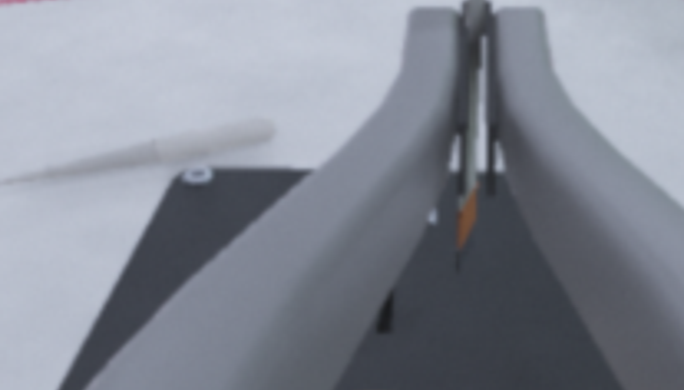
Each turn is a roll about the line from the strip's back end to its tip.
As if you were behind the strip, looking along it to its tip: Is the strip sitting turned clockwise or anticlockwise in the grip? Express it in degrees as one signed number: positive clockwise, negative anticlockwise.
14.1
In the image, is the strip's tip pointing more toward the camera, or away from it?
away
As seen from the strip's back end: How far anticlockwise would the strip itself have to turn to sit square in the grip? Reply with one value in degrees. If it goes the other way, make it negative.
14.1
